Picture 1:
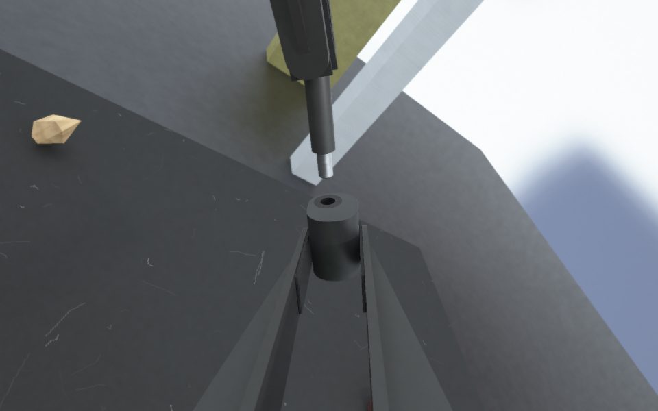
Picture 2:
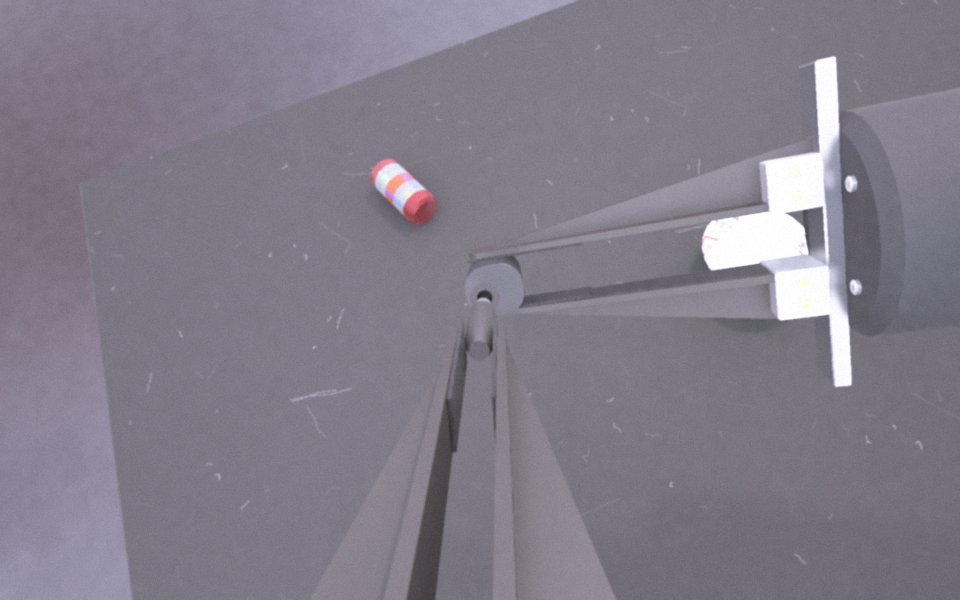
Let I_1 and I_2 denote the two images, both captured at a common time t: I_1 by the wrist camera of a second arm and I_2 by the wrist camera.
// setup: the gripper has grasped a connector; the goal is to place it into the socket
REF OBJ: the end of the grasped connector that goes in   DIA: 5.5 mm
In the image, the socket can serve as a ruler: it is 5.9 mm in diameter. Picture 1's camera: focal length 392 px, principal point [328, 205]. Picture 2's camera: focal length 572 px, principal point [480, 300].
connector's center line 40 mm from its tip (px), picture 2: [480, 341]
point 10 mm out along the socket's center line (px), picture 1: [325, 178]
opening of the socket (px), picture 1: [327, 201]
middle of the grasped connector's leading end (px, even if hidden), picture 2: [483, 304]
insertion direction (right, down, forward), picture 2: [0.04, -0.25, 0.97]
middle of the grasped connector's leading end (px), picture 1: [326, 176]
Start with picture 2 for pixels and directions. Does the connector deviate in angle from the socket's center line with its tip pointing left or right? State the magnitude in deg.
0 degrees
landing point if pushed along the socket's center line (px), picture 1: [328, 201]
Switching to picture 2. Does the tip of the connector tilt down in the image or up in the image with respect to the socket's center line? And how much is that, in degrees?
0 degrees
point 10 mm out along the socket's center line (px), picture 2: [483, 304]
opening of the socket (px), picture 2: [484, 297]
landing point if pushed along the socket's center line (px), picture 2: [484, 297]
